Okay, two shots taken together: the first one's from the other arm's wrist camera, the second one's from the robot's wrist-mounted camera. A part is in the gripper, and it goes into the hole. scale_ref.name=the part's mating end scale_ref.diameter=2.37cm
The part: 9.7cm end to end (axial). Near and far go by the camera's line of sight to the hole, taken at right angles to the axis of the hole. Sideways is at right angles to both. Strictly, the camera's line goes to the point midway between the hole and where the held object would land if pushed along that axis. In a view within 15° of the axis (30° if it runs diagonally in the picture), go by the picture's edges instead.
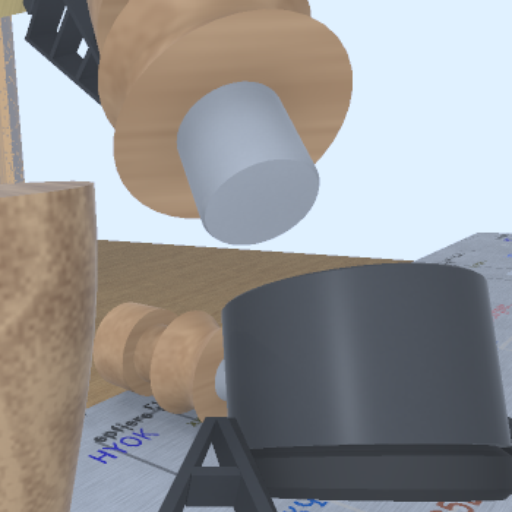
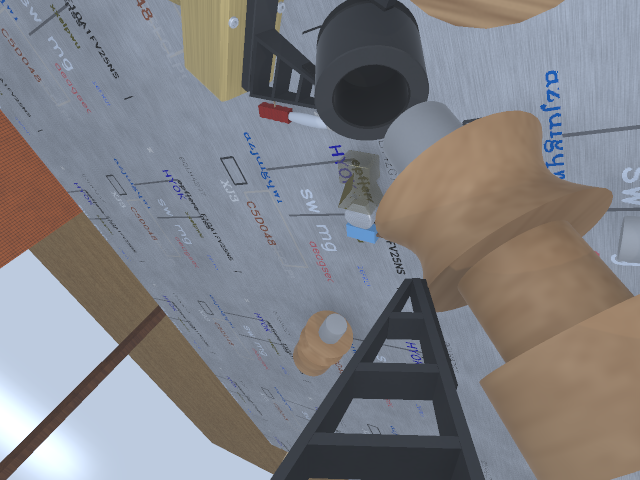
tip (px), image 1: [260, 205]
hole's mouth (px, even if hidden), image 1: [342, 302]
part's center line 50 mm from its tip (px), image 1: [203, 69]
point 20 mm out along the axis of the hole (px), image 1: [332, 197]
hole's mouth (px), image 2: [370, 99]
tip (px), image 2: [414, 131]
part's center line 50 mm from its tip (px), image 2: [509, 255]
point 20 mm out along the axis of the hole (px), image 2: [373, 137]
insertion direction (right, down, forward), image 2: [0.03, -0.85, 0.53]
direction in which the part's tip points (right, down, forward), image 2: [-0.38, -0.79, 0.49]
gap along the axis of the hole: 24 mm
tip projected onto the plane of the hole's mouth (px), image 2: [408, 84]
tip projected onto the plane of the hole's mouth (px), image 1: [269, 317]
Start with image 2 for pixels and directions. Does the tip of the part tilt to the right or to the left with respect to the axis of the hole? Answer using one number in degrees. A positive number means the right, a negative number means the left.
-23.0
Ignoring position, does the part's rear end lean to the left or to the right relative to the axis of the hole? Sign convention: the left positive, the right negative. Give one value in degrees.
-23.0
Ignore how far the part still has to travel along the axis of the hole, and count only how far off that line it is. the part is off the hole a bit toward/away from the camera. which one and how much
toward, 4 mm
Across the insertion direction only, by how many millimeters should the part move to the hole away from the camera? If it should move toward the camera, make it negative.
+4 mm
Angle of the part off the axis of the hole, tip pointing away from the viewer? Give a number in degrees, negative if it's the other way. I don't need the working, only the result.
-6.0
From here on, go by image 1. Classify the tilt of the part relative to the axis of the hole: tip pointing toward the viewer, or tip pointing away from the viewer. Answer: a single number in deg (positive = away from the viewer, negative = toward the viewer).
-19.6
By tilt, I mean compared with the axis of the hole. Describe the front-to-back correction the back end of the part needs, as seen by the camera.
Leaning toward the camera
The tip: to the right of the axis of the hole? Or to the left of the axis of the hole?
left
